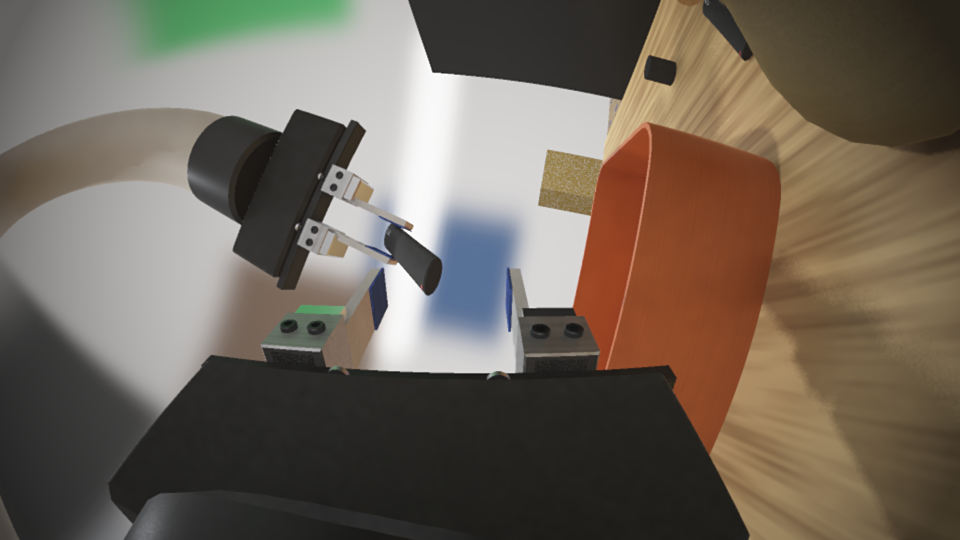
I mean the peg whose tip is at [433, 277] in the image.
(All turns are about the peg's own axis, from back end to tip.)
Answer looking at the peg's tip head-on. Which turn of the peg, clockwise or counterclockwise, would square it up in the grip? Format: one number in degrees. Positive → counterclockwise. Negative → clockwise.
-11

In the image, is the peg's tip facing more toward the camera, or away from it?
toward

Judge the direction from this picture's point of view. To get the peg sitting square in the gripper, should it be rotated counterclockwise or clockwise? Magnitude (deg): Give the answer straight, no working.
clockwise, 11 deg

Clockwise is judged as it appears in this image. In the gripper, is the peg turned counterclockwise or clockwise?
counterclockwise

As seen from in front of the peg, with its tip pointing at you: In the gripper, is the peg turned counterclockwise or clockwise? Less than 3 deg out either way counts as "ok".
counterclockwise
